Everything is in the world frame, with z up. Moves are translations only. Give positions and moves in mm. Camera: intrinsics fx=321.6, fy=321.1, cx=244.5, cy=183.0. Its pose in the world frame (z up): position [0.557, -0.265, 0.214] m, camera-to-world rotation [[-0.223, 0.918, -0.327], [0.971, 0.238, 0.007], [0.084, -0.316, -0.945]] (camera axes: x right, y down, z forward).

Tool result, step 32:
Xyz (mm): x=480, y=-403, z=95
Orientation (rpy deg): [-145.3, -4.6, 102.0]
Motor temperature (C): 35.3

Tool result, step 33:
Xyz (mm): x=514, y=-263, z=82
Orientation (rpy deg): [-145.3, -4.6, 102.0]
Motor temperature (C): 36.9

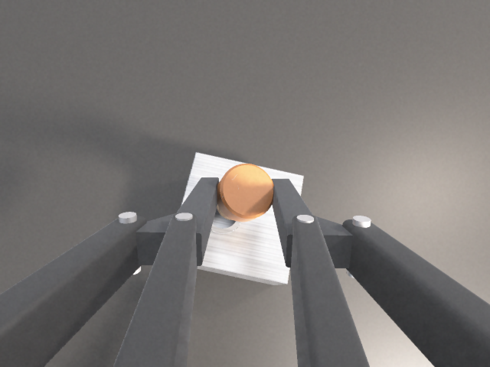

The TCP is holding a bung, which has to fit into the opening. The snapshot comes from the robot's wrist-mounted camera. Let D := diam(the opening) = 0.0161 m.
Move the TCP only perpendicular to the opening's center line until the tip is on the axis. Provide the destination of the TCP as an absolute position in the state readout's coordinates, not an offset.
x=514, y=-267, z=82
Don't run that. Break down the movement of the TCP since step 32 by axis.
x=34, y=140, z=-13
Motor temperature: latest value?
36.9 C
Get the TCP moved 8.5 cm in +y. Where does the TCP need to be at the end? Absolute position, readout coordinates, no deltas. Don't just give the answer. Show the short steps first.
Now at x=514, y=-263, z=82
Move by x=0, y=85, z=0
x: 514 + 0 = 514
y: -263 + 85 = -178
z: 82 + 0 = 82
Answer: x=514, y=-178, z=82
